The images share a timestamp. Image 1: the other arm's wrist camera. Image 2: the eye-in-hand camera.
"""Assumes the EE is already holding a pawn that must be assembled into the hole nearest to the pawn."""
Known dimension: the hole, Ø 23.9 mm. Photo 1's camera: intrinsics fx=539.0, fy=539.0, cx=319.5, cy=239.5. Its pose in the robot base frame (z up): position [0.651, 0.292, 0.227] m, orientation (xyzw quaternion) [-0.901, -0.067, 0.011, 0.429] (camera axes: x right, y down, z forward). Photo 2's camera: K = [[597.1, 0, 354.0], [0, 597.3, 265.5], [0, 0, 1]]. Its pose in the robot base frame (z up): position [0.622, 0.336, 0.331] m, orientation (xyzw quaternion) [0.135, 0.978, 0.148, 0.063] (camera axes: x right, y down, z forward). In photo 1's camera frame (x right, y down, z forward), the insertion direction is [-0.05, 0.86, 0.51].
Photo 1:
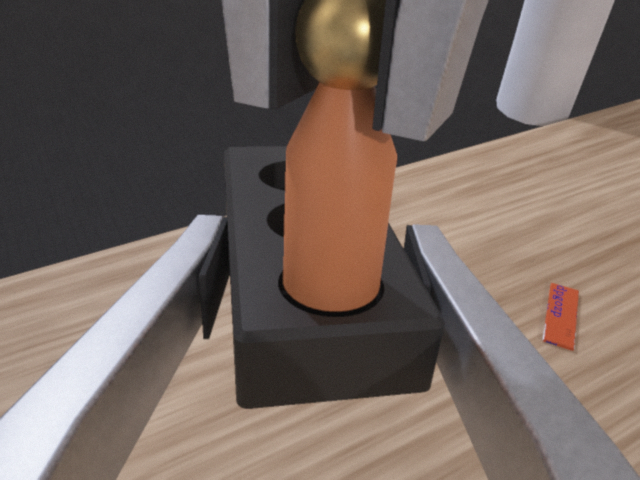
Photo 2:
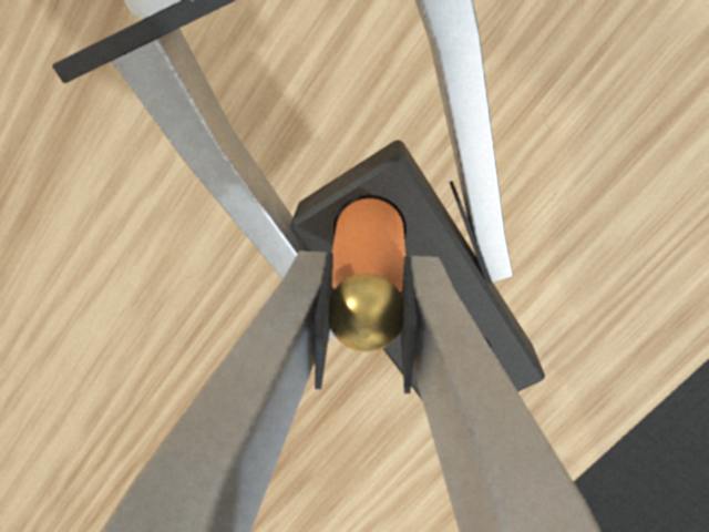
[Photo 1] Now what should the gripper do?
It's lined up and straight, so push it straight in.
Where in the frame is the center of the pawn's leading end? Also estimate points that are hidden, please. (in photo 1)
(331, 282)
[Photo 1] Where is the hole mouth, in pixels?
(331, 283)
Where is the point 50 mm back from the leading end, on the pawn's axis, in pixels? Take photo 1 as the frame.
(349, 51)
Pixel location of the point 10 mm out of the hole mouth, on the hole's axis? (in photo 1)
(334, 245)
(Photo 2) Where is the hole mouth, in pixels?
(369, 229)
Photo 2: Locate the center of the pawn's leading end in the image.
(369, 229)
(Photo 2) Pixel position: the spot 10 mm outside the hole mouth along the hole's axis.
(369, 242)
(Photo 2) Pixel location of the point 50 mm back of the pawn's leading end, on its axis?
(366, 306)
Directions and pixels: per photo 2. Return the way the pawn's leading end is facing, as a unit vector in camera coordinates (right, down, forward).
[0.04, -0.44, 0.90]
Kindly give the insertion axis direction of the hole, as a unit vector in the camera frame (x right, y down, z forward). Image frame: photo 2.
[0.04, -0.44, 0.90]
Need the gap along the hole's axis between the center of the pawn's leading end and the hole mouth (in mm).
0.2 mm
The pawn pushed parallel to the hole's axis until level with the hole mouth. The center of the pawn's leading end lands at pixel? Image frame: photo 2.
(369, 229)
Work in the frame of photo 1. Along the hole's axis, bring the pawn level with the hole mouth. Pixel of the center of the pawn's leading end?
(331, 283)
